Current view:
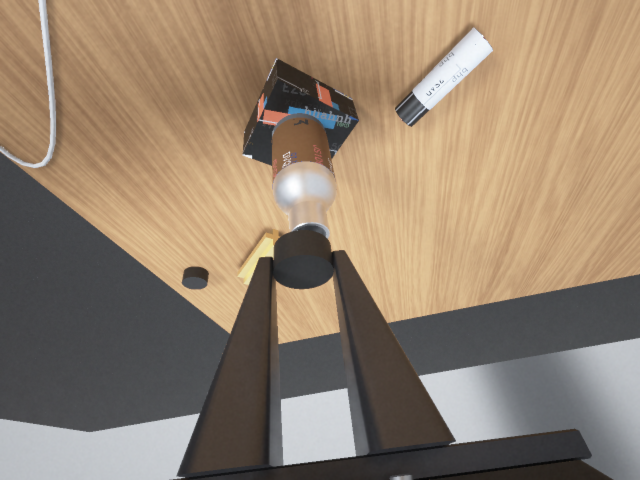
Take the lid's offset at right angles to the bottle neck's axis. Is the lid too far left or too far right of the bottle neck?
left
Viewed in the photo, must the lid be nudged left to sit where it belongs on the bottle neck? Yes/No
No
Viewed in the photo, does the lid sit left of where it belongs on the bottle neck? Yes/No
Yes
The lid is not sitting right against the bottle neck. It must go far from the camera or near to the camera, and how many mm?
Far from the camera, by 2 mm.
